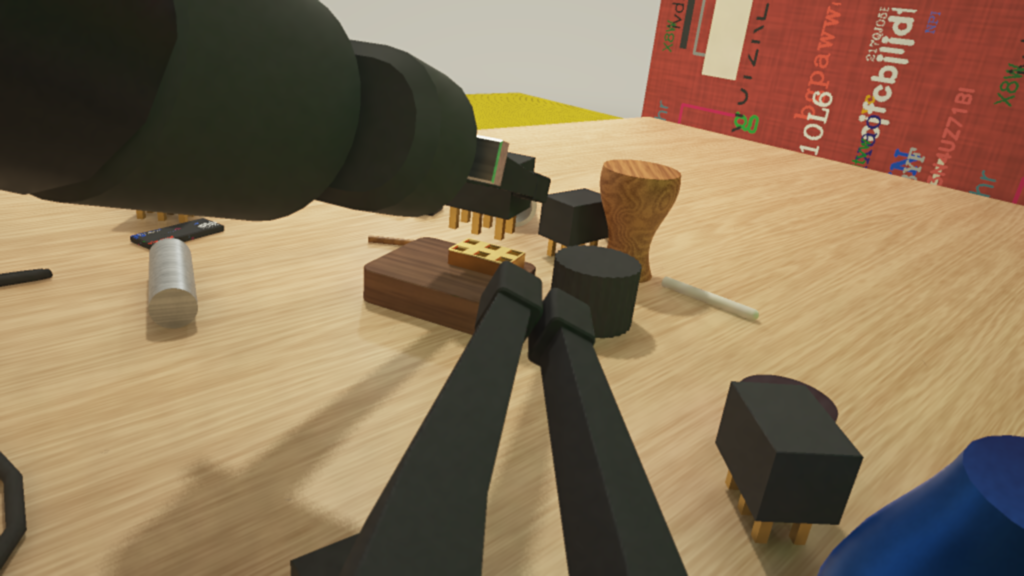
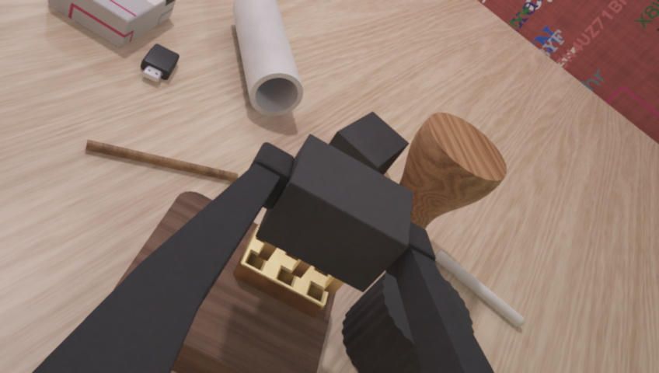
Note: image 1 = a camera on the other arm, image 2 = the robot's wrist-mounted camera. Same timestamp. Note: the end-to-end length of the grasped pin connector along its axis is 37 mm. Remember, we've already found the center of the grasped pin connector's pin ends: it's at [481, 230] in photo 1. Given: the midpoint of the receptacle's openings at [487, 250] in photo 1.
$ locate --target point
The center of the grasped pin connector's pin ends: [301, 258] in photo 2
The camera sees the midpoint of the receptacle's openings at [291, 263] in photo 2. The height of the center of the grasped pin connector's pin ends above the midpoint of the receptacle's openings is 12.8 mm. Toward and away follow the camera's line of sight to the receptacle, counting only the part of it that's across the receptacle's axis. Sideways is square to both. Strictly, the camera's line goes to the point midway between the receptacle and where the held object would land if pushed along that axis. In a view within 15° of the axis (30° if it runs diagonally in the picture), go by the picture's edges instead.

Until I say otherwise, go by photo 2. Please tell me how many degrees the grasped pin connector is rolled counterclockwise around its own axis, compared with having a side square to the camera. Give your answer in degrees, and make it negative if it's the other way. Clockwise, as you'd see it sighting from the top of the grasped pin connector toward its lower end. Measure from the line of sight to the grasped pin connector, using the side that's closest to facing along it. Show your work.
Across its lower end, its midline runs from [264, 239] to [337, 277]
Square to the camera, that would run from [268, 232] to [334, 284]
So it's rolled about 15° counterclockwise
Final answer: 15
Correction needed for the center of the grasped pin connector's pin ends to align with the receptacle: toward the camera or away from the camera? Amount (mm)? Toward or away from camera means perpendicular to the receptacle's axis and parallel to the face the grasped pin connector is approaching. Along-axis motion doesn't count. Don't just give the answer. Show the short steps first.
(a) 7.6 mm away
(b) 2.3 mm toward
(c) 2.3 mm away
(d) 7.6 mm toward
Photo 2: lower end at [301, 258], receptacle at [291, 263]
Photo 1: lower end at [481, 230], receptacle at [487, 250]
Let g be the gap along the axis, d the offset away from photo 2's camera, and s the offset to the right in photo 2
s ≈ 1.7 mm
In photo 2 it looks 3.3 mm out along the axis: 0.69 g + 0.72 d = 3.3
In photo 1 it looks 9.5 mm out along the axis: 0.94 g + 0.27 d - 0.22 s = 9.5
Solving: g = 12.7 mm, d = -7.6 mm
Final answer: a
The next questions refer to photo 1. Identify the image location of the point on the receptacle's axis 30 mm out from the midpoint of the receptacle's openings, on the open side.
[492, 191]
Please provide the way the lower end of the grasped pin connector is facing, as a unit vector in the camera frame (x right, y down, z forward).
[-0.10, 0.91, 0.40]
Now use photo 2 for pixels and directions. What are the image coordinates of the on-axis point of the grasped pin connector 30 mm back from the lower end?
[345, 201]
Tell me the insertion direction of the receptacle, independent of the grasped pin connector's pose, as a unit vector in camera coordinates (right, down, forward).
[-0.47, 0.64, 0.61]
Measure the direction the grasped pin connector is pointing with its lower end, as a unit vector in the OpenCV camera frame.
[-0.47, 0.64, 0.61]
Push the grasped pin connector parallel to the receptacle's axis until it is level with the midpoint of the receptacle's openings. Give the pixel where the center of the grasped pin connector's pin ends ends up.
[285, 279]
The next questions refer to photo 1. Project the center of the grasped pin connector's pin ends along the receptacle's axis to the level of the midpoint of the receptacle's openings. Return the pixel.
[479, 254]
